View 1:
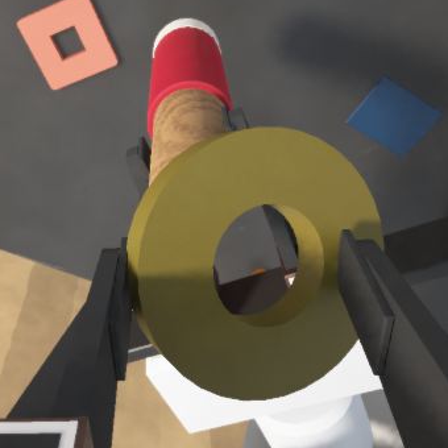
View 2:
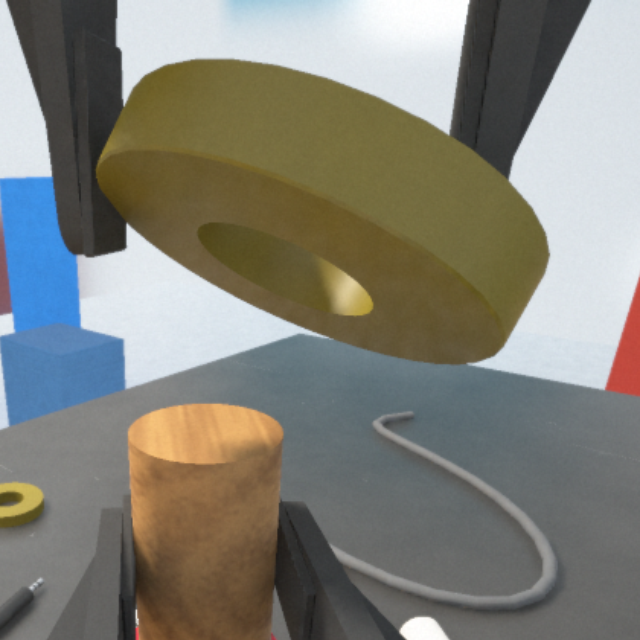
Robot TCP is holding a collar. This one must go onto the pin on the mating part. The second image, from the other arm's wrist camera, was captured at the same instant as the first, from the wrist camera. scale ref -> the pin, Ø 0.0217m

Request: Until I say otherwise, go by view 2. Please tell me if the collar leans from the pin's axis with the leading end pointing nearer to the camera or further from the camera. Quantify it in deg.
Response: nearer, 24°
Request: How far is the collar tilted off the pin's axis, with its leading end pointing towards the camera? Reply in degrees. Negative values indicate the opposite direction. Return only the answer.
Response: +24
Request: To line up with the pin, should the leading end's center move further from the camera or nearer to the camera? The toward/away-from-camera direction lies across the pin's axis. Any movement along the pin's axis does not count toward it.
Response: further
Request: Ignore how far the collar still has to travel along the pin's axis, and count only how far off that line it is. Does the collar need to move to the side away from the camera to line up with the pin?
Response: Yes
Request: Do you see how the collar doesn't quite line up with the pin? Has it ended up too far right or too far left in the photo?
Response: It's ended up too far right.
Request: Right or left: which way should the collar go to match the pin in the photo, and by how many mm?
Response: Left, 9.3 mm
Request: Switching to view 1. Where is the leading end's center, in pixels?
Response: (248, 258)
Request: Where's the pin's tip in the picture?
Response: (195, 196)
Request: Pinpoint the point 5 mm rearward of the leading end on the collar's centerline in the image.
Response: (260, 262)
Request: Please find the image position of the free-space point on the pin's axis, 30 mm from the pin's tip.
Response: (200, 283)
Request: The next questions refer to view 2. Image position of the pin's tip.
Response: (204, 430)
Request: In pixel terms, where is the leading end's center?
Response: (281, 271)
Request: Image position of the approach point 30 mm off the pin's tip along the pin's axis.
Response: (204, 203)
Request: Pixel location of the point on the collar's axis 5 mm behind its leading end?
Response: (301, 233)
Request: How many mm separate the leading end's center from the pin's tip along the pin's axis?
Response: 22.0 mm
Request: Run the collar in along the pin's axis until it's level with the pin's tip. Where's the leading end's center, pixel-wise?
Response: (272, 439)
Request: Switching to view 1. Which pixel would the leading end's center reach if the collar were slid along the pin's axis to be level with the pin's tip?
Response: (237, 198)
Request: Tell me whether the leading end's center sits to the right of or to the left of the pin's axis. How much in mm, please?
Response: right, 9.5 mm
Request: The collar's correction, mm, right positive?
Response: -9.5 mm
